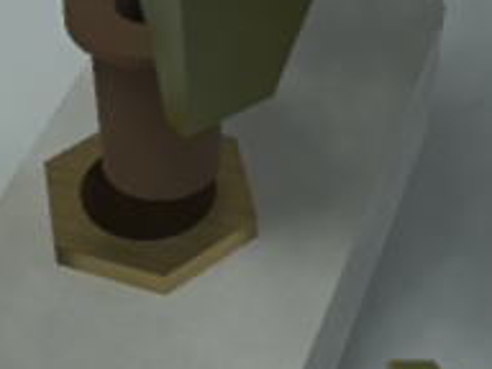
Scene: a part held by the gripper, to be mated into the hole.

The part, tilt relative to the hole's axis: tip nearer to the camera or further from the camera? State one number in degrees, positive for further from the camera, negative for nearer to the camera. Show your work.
If it were straight, the part would be seen about 45° from end-on
It's seen about 47° from end-on
Its upper end leans 47 - 45 = 2° further from the camera, so its tip points nearer to the camera
Answer: -2
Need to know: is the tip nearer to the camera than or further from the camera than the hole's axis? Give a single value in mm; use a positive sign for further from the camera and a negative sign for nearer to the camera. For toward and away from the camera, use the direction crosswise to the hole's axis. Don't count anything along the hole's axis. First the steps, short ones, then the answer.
Tip at x=162, y=157, hole at x=147, y=189
Gap along the axis ≈ 4.4 mm
Pushed straight in, it lands at x=163, y=176
Its miss has a component of 12.1 px further from the camera
Scale that way ≈ 4.38 px/mm
Offset = 12.1 / 4.38 = 2.8 mm
Answer: 2.8
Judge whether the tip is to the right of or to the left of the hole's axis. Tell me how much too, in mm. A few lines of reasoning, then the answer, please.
Tip at x=162, y=157, hole at x=147, y=189
Gap along the axis ≈ 4.4 mm
Pushed straight in, it lands at x=163, y=176
Its miss has a component of 16.0 px to the right
Scale that way ≈ 6.08 px/mm
Offset = 16.0 / 6.08 = 2.6 mm
Answer: Right, 2.6 mm
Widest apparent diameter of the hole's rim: 137 px
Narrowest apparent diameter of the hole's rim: 99 px
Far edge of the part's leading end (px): x=159, y=118
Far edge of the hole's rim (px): x=145, y=141
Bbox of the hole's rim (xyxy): [79, 141, 216, 241]
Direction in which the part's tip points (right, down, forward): [0.07, 0.69, 0.72]
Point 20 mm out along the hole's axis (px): x=142, y=99
